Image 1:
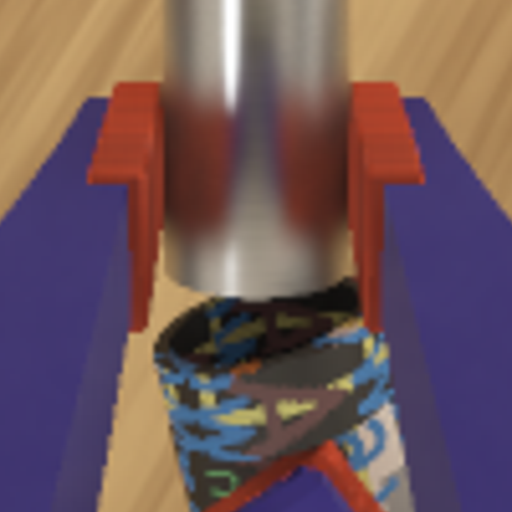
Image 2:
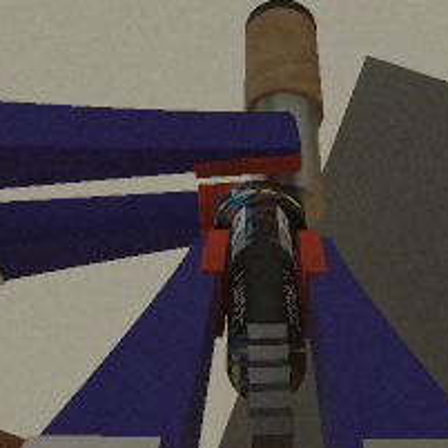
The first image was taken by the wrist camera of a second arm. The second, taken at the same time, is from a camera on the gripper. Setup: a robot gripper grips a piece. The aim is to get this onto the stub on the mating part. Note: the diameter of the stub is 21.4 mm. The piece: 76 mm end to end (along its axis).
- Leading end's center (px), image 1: (263, 319)
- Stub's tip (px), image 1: (255, 266)
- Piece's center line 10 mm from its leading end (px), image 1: (285, 403)
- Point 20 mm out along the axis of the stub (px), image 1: (255, 432)
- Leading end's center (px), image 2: (259, 216)
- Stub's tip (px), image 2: (287, 209)
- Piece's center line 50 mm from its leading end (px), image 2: (266, 360)
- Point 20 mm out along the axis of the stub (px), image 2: (289, 268)
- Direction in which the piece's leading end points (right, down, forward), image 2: [-0.04, -0.58, 0.82]
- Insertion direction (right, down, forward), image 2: [-0.01, -0.76, 0.66]
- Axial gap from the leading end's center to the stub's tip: 3.4 mm
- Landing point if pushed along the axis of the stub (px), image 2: (259, 207)
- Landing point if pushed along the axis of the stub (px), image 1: (263, 289)
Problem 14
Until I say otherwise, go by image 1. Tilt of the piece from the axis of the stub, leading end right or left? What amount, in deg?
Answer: Left, 13.8°
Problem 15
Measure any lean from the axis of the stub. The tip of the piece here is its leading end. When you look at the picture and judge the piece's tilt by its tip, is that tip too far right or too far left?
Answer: The tip is too far left.
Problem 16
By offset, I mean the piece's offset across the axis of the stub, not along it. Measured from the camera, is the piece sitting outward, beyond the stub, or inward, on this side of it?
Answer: Inward
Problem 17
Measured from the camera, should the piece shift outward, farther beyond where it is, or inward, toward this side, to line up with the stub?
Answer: Outward
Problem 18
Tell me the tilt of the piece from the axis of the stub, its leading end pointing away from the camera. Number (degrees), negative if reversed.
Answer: -1.5
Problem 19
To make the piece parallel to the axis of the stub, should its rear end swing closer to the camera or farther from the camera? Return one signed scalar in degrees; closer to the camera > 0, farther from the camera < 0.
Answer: 1.5
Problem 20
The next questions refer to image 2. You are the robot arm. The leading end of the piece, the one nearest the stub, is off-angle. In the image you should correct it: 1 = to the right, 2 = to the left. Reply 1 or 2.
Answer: 1
